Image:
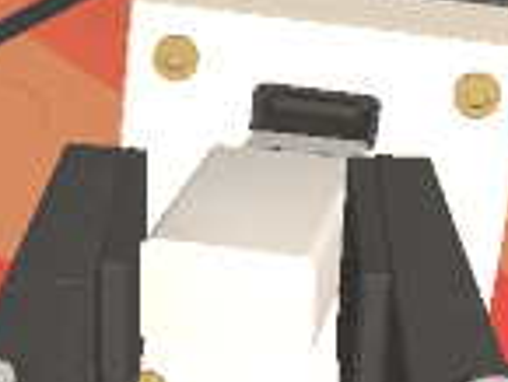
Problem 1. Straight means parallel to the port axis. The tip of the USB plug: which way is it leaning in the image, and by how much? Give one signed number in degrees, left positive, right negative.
-7.8°

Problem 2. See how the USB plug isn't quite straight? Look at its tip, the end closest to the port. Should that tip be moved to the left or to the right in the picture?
Left

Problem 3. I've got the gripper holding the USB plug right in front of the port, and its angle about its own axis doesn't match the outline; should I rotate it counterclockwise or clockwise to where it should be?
Rotate it 4.0° clockwise.

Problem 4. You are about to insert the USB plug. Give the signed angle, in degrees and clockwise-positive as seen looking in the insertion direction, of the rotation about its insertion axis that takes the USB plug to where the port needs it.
+4.0°
